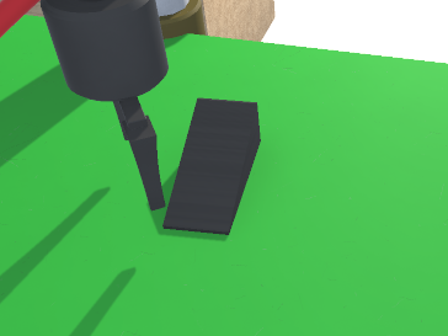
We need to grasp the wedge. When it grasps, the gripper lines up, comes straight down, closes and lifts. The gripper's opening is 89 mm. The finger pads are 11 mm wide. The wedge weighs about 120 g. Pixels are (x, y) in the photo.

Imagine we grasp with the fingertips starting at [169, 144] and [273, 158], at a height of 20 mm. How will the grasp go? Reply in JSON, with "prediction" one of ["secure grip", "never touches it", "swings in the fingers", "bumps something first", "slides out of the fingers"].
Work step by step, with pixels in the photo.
Way in: clear.
The fingers overlap it by 10 mm from their tips.
Width at the pads: 51 mm
Once gripped, the pads press on it head-on.
Weight: about 120 g
Center of mass: [218, 155], 2 mm horizontally from the middle of where it's gripped
The pads can hold that.
Answer: {"prediction": "secure grip"}
